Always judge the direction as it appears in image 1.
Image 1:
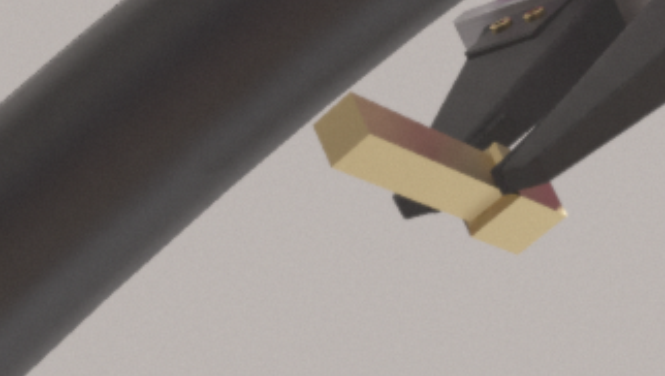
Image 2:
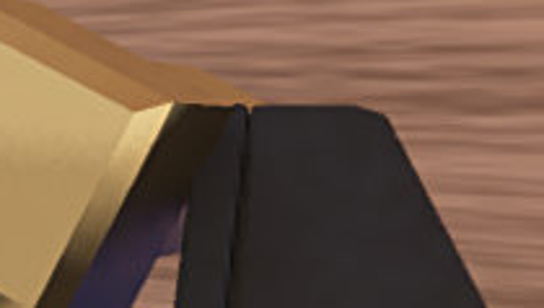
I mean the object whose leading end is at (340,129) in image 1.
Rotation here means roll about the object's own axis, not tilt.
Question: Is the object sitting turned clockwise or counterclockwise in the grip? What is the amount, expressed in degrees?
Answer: 27 deg counterclockwise
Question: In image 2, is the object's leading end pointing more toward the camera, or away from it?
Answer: away
